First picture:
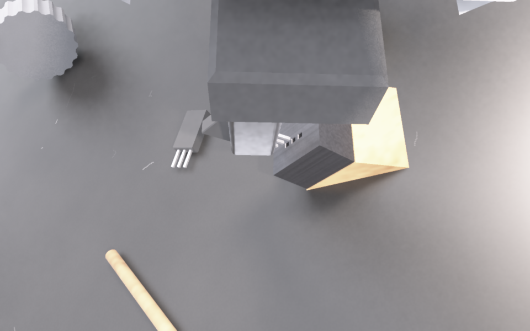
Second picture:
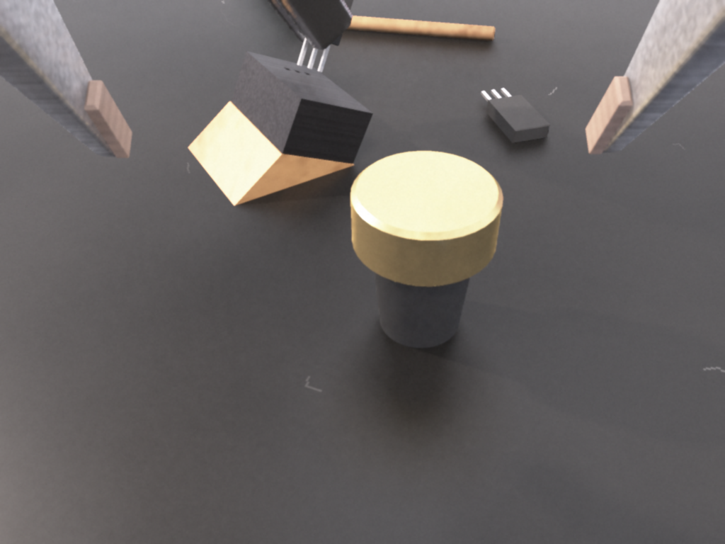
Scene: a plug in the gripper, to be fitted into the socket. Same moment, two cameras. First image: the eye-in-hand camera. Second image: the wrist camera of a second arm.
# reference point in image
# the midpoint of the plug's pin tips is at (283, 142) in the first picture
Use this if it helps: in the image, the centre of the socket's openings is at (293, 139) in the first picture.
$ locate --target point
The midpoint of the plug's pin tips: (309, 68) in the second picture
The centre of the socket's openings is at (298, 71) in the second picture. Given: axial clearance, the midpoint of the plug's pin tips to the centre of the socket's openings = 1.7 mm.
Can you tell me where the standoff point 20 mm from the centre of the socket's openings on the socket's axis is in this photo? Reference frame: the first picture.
(246, 118)

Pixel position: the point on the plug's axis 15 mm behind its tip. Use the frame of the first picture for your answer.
(247, 131)

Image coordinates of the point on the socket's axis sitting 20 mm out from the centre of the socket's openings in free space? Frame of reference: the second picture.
(320, 3)

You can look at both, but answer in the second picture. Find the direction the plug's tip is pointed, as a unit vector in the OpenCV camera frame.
[-0.33, 0.88, 0.33]

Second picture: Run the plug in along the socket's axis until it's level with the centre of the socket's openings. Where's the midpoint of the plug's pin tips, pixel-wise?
(307, 73)

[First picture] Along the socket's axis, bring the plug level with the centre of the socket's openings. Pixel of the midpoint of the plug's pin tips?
(287, 144)

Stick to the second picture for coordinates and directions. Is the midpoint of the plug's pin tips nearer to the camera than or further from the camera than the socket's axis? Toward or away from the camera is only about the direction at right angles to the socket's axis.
Further

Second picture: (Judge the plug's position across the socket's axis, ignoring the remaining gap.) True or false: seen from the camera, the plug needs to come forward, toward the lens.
True

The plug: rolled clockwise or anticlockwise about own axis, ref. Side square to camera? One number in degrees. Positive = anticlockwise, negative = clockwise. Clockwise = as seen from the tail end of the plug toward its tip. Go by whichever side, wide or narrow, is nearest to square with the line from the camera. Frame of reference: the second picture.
+27

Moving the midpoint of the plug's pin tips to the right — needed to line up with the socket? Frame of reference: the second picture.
No

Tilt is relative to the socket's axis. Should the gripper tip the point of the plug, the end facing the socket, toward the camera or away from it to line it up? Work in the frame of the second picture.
Away from it
